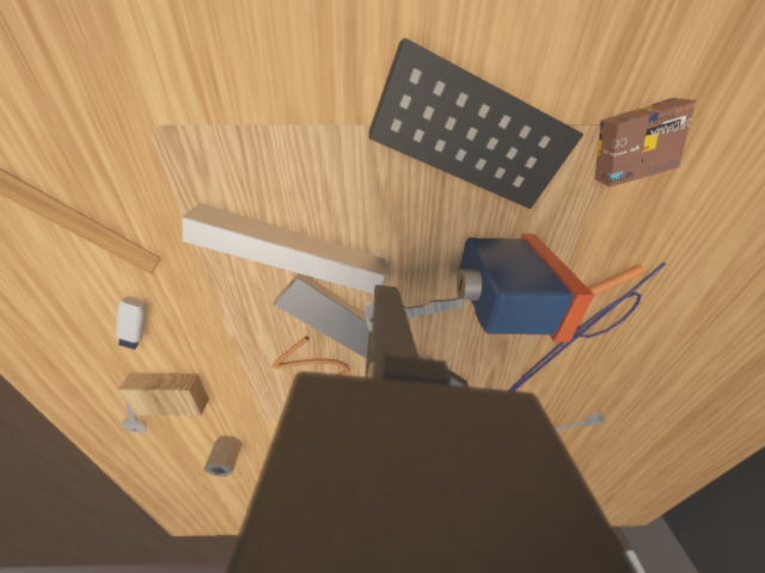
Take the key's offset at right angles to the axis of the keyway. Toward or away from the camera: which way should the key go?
Away from the camera
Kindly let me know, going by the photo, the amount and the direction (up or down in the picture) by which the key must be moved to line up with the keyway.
Up, 8.5 mm
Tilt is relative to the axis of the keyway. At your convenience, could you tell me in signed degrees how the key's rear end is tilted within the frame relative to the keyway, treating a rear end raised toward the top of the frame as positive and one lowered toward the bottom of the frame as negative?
-11.9°
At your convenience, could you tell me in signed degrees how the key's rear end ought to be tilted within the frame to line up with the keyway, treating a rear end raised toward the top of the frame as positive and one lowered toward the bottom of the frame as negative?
+11.9°
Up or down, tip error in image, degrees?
Up 11.9°
